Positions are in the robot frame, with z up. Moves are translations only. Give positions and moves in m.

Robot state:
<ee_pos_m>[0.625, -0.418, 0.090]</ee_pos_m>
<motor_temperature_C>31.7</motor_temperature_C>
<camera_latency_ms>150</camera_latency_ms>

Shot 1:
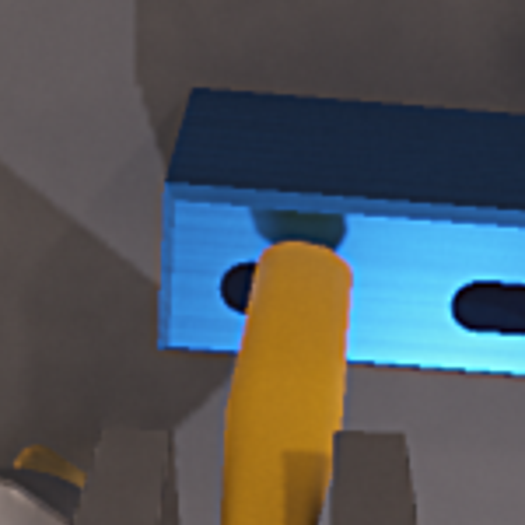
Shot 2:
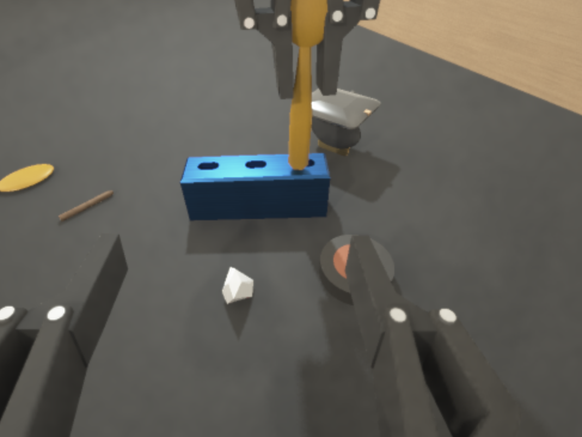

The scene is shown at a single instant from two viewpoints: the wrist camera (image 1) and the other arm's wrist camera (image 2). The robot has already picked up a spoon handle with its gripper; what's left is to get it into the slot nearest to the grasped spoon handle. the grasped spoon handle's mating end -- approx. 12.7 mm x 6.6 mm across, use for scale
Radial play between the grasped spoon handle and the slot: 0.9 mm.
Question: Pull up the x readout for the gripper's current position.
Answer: 0.625 m

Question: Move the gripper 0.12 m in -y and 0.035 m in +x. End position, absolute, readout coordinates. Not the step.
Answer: [0.660, -0.538, 0.090]
